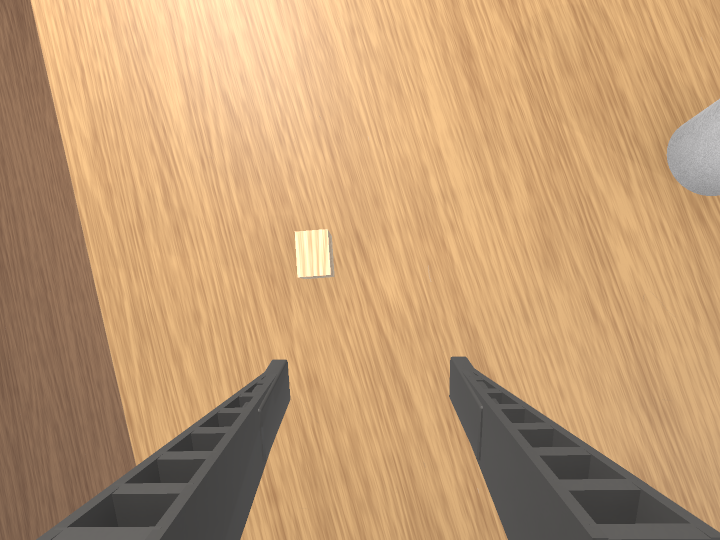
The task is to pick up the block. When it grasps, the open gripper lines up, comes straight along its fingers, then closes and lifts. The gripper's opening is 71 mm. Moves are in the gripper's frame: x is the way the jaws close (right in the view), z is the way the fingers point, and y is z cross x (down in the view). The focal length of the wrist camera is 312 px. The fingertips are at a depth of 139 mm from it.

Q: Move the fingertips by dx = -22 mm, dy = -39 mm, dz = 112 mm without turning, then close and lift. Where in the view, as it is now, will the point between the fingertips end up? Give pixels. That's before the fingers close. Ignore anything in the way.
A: (337, 256)

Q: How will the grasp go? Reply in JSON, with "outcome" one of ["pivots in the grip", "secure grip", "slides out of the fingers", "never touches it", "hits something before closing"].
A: {"outcome": "secure grip"}
